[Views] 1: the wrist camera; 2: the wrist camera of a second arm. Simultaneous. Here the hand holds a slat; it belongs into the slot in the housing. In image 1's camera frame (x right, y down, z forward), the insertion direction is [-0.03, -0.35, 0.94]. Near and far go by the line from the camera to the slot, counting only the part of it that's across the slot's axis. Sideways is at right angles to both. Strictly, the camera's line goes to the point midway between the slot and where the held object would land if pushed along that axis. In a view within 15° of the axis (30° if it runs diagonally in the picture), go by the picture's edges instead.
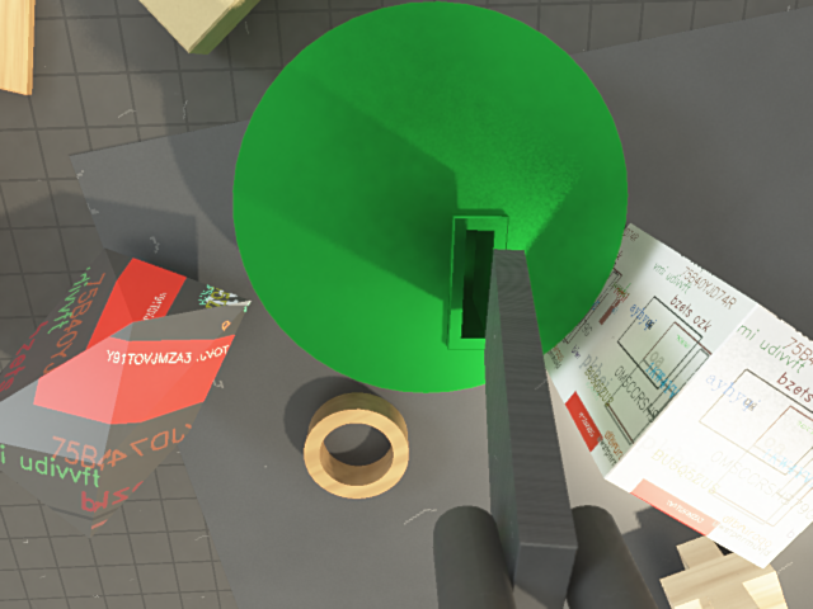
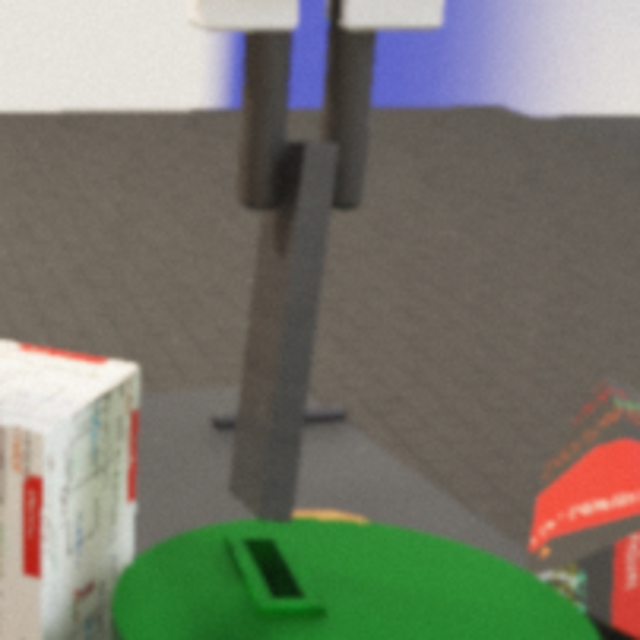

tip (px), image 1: x=503, y=304
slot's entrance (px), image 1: x=477, y=286
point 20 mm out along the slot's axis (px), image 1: x=488, y=314
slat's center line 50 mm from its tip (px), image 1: x=518, y=457
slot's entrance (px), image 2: x=272, y=567
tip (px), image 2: x=258, y=506
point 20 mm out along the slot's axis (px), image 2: x=278, y=483
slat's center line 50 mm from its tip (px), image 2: x=286, y=279
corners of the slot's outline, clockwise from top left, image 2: x=241, y=538, x=273, y=538, x=306, y=598, x=272, y=598
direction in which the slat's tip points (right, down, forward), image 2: [-0.10, 0.99, 0.10]
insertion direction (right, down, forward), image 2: [0.00, 0.96, 0.29]
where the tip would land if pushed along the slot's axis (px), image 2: x=254, y=568
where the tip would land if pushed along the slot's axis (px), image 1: x=493, y=284
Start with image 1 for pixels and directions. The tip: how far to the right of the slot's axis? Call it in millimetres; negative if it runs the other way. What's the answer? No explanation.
+4
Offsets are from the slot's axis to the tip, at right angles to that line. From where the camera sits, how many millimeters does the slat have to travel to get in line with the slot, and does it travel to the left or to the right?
4 mm, to the left
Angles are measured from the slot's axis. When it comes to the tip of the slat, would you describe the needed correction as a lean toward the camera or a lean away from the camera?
Away
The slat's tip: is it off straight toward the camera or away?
Toward, by 7°.
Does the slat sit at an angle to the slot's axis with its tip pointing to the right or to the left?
right
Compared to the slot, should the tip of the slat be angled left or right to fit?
Left.
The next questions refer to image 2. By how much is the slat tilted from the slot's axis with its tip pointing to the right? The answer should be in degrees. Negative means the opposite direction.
-3
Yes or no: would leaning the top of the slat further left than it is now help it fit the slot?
yes
